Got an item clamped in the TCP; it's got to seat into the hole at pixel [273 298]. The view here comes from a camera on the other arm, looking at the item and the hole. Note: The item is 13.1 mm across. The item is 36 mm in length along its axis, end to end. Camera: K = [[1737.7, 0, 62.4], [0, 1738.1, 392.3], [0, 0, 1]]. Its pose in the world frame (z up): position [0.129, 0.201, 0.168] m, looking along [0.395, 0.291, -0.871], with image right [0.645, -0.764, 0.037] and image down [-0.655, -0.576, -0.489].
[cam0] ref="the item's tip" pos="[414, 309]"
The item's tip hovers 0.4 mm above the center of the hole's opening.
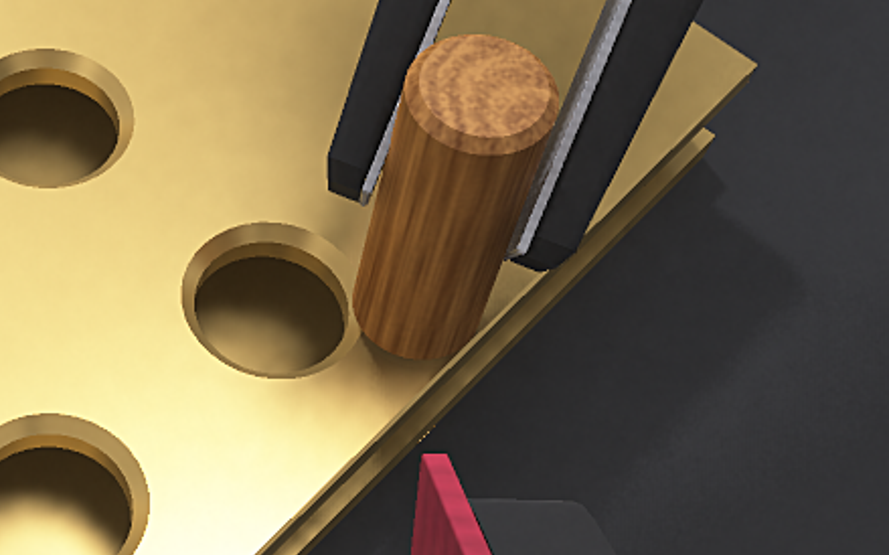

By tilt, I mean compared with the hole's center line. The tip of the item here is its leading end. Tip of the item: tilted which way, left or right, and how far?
2.7° to the right
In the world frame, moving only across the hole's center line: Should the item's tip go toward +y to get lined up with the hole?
Yes
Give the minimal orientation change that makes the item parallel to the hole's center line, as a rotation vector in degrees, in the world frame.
[2, 2, 0]
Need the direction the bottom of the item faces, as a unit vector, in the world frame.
[0.03, -0.04, -1.00]
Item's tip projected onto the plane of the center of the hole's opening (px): [413, 312]
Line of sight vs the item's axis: 33.6°
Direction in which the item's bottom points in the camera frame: [0.01, 0.49, 0.87]
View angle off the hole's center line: 33.6°
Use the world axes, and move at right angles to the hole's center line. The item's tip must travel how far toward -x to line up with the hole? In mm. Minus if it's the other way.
8
